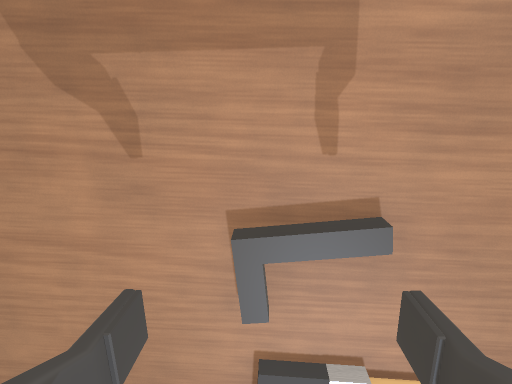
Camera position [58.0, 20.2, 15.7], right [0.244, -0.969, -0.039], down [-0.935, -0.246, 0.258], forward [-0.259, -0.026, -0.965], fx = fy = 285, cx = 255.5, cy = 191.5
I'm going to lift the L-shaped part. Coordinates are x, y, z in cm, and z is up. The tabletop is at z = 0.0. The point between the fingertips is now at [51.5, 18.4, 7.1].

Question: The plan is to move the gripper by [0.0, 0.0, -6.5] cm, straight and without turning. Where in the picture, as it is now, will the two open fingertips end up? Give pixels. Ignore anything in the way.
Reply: [192, 238] and [347, 237]

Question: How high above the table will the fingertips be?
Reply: 0.6 cm

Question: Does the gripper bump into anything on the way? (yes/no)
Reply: yes

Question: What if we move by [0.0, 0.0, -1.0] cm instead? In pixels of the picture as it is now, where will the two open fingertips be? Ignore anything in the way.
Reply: [155, 297] and [387, 298]

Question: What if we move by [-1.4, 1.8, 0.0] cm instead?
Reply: [91, 333] and [334, 336]

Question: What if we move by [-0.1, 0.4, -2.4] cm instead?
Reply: [158, 275] and [363, 276]

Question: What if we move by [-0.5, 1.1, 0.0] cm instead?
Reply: [114, 317] and [364, 319]

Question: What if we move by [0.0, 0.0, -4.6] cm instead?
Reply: [182, 253] and [357, 253]

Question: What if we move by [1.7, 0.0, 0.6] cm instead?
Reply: [145, 282] and [426, 283]
